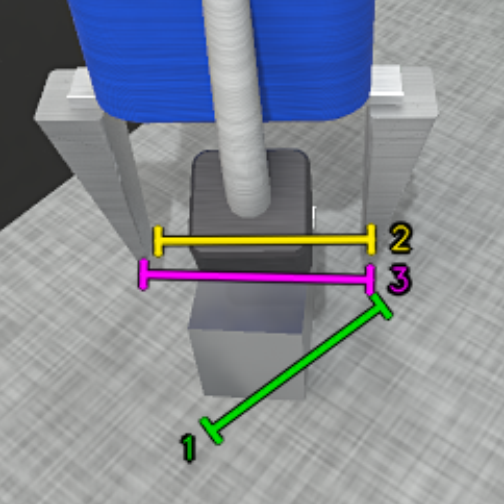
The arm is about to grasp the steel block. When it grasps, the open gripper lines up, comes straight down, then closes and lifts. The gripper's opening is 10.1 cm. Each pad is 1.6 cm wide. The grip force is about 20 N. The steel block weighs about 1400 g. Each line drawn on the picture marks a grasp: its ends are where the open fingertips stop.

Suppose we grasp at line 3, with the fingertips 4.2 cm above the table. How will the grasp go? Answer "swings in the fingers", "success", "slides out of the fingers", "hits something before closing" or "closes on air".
success
